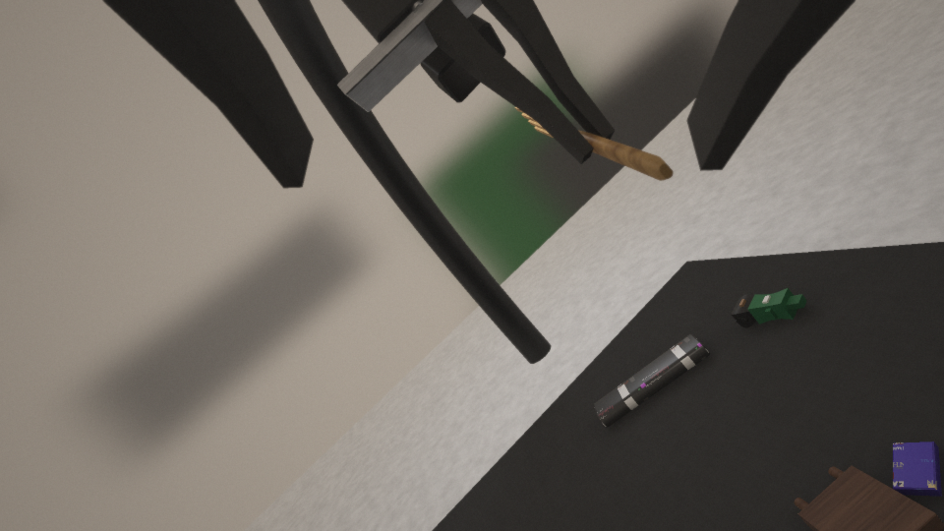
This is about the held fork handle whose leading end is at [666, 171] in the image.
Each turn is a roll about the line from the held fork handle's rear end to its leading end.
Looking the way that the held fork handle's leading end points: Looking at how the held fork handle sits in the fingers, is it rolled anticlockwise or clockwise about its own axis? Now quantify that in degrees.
7° clockwise
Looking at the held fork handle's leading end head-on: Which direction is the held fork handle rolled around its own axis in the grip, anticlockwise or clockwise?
anticlockwise
